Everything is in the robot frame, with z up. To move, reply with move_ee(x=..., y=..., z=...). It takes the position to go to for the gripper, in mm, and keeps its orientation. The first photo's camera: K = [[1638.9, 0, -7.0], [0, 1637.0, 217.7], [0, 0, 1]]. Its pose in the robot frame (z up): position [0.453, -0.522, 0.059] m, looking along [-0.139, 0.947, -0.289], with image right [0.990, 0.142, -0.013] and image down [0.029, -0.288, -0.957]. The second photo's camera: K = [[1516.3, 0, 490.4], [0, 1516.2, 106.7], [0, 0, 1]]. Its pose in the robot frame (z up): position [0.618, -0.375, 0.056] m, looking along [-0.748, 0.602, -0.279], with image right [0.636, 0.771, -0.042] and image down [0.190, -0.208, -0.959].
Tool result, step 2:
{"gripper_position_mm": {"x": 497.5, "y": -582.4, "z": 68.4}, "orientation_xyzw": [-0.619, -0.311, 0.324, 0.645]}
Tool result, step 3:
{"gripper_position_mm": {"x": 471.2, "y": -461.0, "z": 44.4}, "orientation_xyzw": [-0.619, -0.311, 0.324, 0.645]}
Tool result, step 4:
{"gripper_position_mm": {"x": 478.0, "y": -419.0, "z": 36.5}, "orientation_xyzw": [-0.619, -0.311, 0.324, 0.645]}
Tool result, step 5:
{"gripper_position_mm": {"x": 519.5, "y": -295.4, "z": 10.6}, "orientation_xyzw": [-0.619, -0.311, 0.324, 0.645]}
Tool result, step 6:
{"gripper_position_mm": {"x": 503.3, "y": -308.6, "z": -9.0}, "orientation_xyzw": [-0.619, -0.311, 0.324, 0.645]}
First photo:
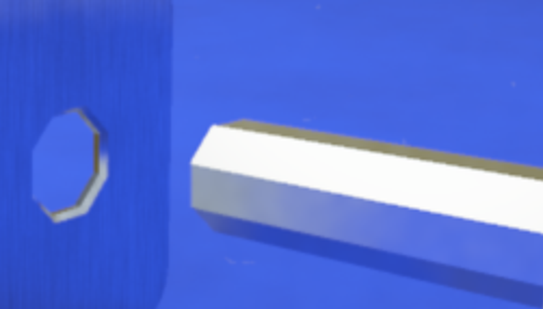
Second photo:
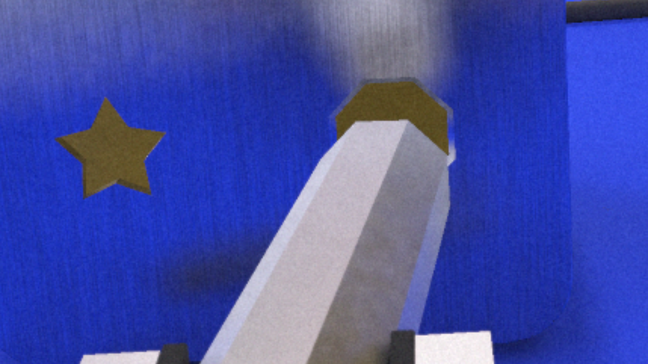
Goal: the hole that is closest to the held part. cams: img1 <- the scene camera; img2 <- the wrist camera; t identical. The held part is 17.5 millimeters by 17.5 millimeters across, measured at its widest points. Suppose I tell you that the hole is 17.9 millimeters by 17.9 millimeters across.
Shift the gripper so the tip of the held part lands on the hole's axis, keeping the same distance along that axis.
move_ee(x=503.4, y=-308.5, z=-13.3)
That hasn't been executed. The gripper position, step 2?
{"x": 497.5, "y": -582.4, "z": 68.4}
